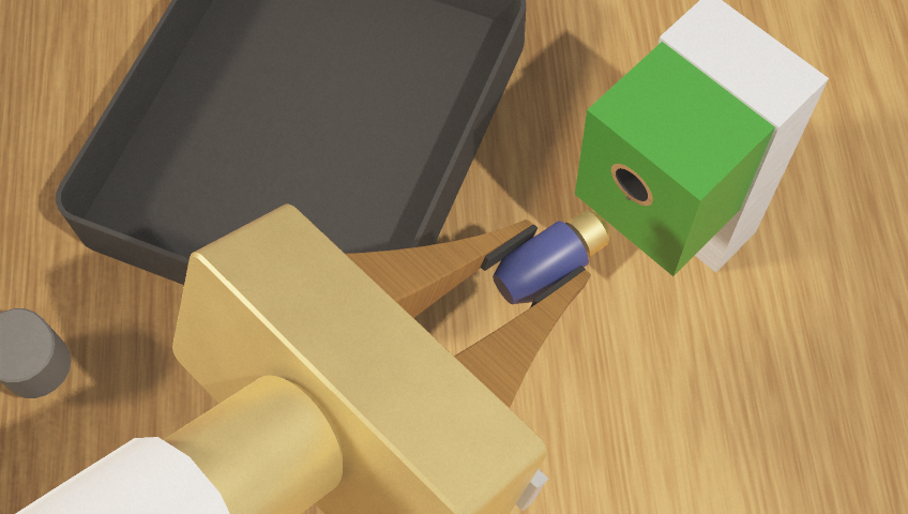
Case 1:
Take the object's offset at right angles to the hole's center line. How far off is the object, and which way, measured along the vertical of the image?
2.7 mm toward the bottom
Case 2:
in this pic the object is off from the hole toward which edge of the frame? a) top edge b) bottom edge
b
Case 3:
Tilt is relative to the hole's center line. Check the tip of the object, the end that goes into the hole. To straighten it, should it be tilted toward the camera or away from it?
Away from it
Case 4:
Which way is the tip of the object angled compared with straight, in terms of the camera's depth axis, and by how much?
Toward the camera, 2°
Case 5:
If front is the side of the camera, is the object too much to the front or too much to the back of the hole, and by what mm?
Too much to the front, 2.4 mm.
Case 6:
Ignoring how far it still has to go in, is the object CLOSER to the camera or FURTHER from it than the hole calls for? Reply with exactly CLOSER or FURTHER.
CLOSER
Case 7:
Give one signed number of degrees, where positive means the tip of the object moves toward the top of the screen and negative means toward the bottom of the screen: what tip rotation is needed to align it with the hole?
9
